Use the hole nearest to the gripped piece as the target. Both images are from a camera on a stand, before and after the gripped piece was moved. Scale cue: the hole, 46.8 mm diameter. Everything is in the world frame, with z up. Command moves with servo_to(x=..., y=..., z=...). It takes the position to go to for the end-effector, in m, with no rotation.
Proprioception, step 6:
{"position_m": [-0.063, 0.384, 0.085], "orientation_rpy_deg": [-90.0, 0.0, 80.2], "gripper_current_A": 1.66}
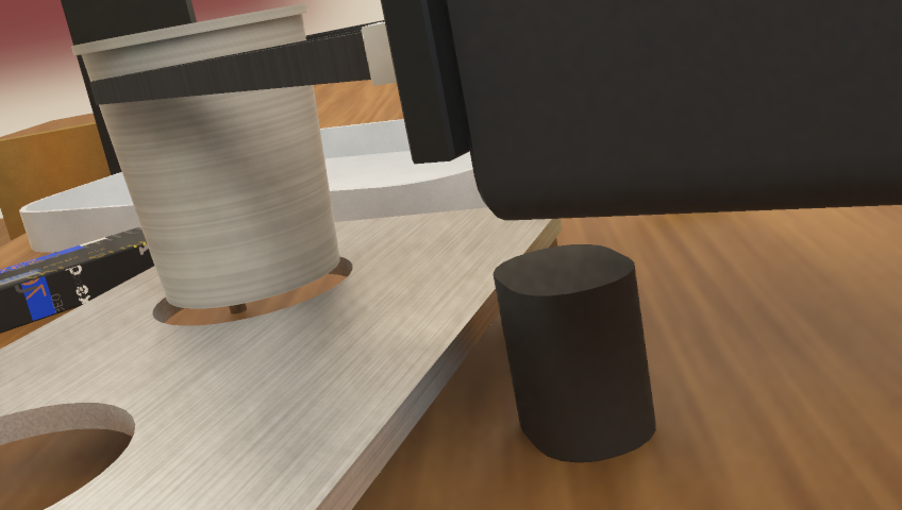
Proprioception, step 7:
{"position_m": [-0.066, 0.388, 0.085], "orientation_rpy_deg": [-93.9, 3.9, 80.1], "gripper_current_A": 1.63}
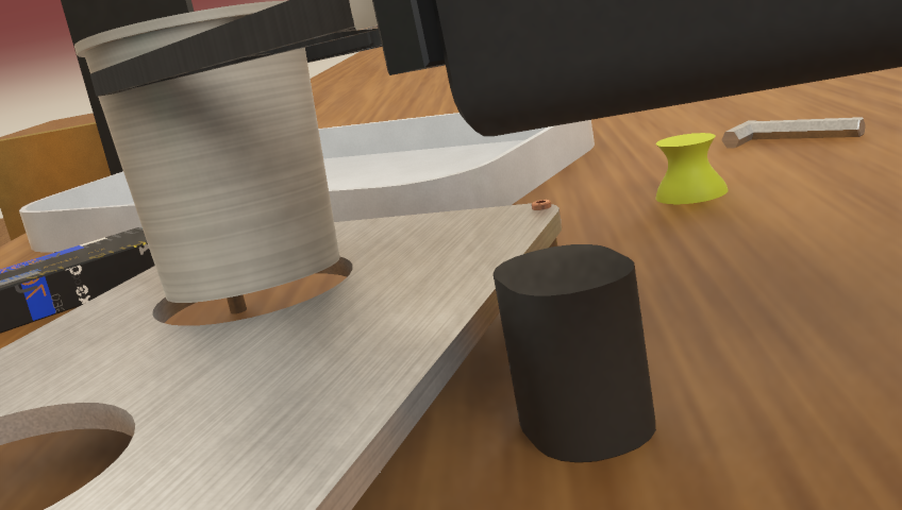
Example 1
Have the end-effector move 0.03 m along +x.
servo_to(x=-0.036, y=0.388, z=0.085)
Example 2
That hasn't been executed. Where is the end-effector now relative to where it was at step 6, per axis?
[-0.003, 0.004, 0.000]
